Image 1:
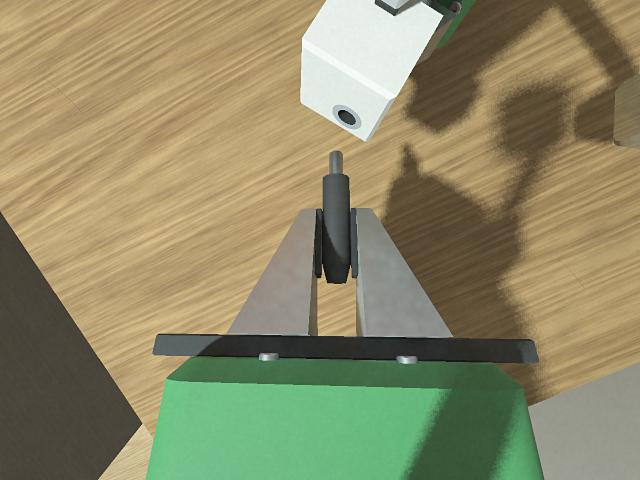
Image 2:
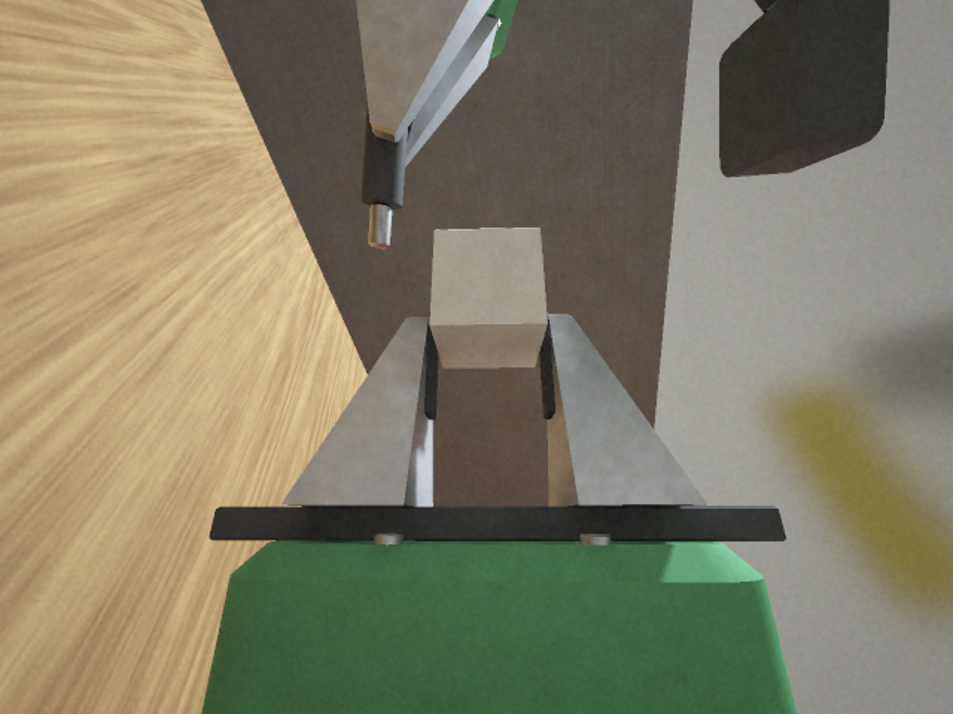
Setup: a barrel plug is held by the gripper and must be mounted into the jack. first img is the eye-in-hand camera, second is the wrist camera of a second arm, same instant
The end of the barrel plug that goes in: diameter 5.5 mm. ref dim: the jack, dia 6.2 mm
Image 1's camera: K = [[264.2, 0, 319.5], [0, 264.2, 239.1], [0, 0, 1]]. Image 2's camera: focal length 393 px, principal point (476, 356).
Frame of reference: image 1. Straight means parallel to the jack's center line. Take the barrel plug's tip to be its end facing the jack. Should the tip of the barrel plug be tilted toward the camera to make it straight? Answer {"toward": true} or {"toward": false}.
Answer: {"toward": true}
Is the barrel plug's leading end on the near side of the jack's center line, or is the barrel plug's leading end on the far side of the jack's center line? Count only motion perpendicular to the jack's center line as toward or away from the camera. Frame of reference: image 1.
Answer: far side
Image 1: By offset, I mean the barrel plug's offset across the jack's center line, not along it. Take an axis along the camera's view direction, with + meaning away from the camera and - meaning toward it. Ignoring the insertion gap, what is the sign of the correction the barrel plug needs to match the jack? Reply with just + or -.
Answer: -
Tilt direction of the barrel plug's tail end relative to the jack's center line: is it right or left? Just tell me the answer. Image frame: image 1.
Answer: right
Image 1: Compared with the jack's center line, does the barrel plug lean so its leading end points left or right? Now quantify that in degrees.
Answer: 27.9° left
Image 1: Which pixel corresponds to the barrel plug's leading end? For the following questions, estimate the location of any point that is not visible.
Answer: (335, 152)
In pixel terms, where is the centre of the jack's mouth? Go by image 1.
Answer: (346, 117)
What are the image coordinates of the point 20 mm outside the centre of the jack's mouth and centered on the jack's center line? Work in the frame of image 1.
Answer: (314, 172)
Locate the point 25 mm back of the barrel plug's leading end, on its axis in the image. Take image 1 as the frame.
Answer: (336, 214)
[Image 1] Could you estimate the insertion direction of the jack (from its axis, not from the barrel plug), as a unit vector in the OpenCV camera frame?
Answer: [0.49, -0.86, 0.11]
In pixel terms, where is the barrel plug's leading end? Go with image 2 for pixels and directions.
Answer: (378, 247)
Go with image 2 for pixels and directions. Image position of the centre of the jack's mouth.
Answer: (468, 251)
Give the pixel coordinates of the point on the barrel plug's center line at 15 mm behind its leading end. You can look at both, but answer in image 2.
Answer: (382, 187)
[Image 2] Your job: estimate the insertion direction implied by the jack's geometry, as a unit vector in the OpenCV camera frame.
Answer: [0.00, 0.93, -0.38]
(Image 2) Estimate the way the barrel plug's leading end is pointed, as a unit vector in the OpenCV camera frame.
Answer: [-0.10, 0.99, 0.12]
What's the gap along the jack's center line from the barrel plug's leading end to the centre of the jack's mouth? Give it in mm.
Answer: 1 mm
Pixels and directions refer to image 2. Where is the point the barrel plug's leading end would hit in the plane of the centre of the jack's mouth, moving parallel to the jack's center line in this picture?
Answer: (378, 251)
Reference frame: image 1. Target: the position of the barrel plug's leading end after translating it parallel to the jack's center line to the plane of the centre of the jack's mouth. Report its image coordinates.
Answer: (337, 150)
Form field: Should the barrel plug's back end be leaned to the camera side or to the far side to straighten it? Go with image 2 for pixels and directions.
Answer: The back end should be leaned 29.5° to the far side.
